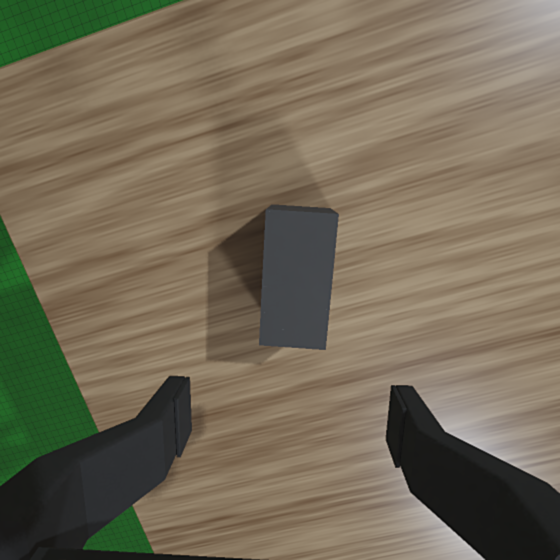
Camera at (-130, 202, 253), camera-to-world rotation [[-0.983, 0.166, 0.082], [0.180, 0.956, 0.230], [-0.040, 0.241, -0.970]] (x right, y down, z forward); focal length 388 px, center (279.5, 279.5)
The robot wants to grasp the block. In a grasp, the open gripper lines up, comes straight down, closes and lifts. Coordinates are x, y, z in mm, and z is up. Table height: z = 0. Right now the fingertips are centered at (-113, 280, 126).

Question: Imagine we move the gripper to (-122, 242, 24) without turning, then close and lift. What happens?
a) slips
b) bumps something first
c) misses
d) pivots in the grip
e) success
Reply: e
